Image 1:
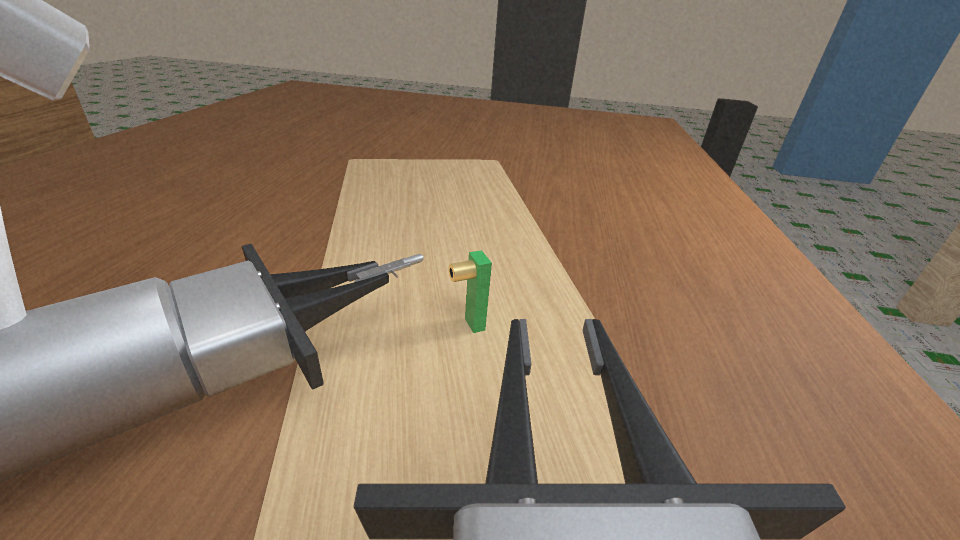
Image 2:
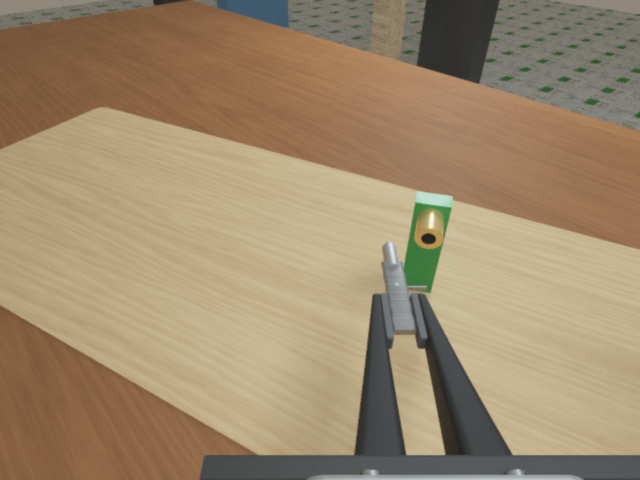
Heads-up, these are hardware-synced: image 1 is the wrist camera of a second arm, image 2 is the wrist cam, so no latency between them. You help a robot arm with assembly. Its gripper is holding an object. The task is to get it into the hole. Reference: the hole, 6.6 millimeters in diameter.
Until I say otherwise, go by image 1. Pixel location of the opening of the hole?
[451, 273]

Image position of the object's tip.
[422, 257]

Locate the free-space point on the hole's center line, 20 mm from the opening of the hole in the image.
[421, 278]

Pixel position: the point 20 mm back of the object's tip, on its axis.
[394, 266]

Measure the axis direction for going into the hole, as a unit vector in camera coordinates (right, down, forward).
[0.92, -0.16, 0.35]

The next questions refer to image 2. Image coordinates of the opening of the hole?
[428, 238]

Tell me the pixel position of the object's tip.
[388, 245]

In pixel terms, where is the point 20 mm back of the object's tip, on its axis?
[394, 279]

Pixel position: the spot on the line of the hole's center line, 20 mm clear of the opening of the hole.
[425, 268]

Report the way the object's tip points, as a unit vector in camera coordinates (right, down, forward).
[0.00, -0.65, 0.76]

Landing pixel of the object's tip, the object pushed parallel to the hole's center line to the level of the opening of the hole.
[392, 224]

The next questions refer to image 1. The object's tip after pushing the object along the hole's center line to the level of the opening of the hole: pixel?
[443, 253]

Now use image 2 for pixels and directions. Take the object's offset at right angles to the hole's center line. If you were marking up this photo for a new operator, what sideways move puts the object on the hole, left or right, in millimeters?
Right, 16.5 mm

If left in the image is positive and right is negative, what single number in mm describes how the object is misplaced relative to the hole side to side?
+16.5 mm

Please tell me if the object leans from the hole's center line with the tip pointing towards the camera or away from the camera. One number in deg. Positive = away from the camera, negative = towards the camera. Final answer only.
-1.3

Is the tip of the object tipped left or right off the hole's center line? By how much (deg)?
14.6° left

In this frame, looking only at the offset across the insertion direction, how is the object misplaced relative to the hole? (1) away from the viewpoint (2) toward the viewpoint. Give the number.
2

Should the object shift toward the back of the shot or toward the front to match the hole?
Toward the back

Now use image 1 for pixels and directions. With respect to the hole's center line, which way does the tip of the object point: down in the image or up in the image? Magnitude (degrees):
8.9° up
